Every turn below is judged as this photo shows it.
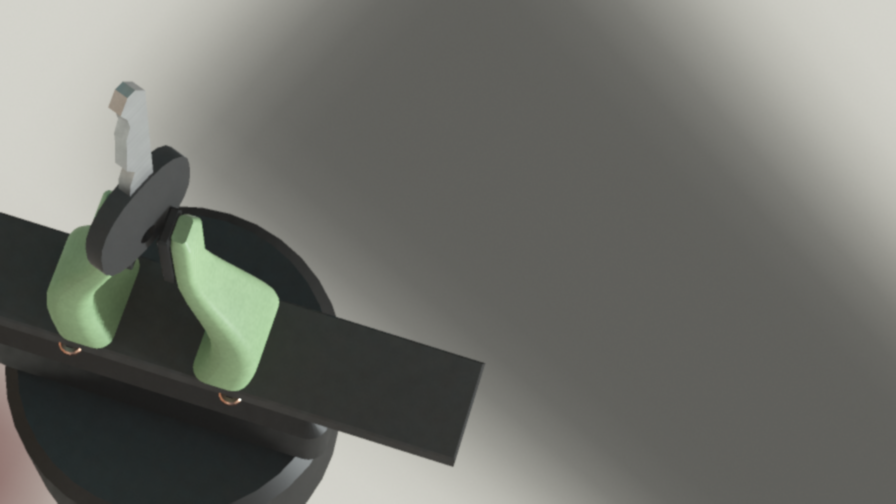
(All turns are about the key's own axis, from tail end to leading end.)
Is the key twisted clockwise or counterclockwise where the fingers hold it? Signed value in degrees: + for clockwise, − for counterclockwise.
19.9
